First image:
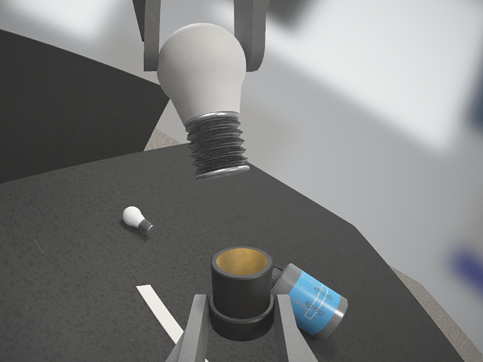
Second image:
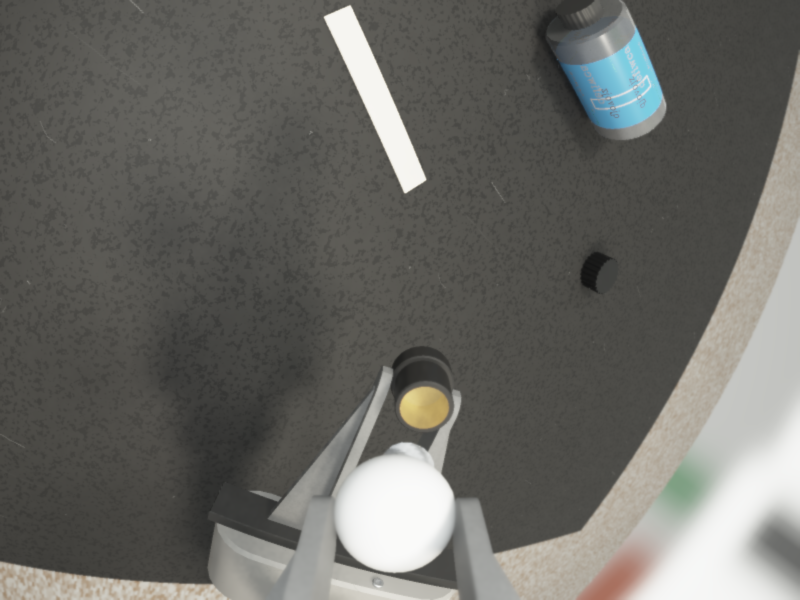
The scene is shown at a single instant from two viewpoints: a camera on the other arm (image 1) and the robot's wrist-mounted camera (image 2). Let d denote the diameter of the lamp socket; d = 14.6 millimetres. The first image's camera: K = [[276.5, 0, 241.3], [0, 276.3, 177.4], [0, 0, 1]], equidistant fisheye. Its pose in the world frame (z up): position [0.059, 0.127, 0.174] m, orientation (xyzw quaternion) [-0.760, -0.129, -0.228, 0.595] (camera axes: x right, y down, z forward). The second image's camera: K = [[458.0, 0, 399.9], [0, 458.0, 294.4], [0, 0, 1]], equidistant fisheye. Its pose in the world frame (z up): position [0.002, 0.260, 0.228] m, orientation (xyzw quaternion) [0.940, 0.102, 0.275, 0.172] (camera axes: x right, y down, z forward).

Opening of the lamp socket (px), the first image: (241, 260)
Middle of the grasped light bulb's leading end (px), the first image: (222, 175)
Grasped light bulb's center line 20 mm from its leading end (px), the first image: (207, 97)
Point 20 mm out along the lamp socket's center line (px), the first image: (241, 195)
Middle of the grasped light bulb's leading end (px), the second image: (406, 467)
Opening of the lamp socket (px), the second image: (424, 408)
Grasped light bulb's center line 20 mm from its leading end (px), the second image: (399, 496)
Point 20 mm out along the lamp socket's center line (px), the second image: (428, 446)
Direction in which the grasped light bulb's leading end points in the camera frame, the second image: [0.09, 0.06, 0.99]
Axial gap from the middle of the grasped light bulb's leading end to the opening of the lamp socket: 26.3 mm
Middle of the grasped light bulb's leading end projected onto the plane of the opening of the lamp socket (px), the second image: (405, 414)
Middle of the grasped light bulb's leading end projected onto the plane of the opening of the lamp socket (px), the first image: (225, 268)
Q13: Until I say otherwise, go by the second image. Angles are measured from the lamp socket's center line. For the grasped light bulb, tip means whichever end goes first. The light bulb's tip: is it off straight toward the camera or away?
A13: Away, by 20°.
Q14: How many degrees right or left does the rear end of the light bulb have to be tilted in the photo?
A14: 4° right.
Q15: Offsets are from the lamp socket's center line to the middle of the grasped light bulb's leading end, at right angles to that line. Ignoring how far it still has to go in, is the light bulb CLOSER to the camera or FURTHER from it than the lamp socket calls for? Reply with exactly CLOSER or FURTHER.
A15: FURTHER
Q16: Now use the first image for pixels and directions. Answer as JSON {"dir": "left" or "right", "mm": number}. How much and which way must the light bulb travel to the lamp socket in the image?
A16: {"dir": "right", "mm": 4.7}
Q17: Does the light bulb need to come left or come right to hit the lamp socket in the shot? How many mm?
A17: Right, 4.7 mm
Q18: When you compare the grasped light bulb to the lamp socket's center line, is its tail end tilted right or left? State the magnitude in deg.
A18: 11 degrees left
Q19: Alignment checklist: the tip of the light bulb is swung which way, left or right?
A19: right
